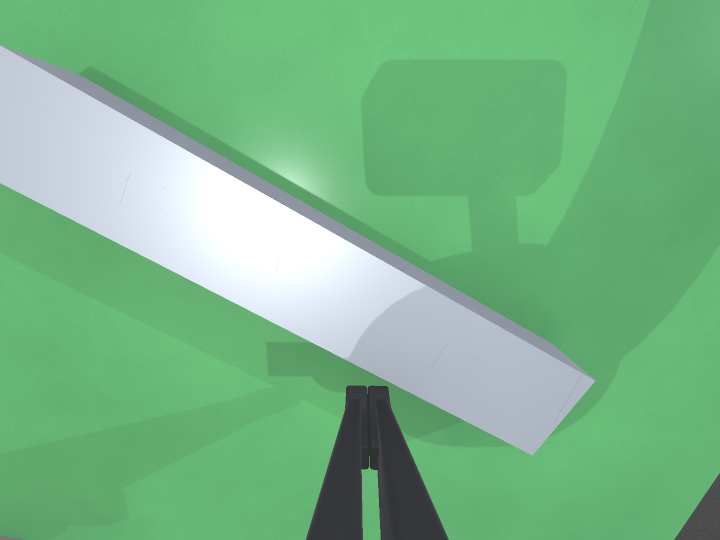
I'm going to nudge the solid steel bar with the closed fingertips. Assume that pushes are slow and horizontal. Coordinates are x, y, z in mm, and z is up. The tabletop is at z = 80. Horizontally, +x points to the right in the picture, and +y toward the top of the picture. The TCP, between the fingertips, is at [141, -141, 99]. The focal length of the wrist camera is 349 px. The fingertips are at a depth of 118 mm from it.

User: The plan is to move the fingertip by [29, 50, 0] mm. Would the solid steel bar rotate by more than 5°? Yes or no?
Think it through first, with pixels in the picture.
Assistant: The push goes from [367, 395] to [462, 249].
In the picture, it goes mostly up.
The center of mass is at [313, 271]. Projected to the push's height, it's at [310, 276].
The push's line passes right of the center of mass.
Pushing up, right of the center of mass, turns it counterclockwise.
Answer: Yes

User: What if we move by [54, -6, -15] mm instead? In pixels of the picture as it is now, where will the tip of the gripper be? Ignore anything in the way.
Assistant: [506, 385]

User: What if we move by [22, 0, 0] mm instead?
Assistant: [431, 395]

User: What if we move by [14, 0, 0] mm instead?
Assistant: [407, 395]

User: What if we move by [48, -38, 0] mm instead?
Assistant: [499, 486]

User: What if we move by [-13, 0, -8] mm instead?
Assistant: [330, 381]

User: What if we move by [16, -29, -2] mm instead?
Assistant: [409, 461]
